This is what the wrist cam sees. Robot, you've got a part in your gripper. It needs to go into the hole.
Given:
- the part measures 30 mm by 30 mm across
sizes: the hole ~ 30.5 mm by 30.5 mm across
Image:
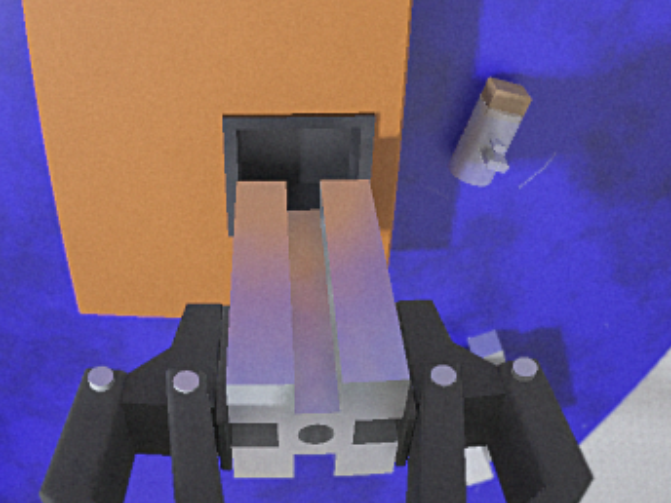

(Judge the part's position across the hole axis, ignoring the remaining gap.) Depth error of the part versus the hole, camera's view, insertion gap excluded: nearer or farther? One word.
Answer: farther
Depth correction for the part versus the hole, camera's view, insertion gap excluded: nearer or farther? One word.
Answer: nearer
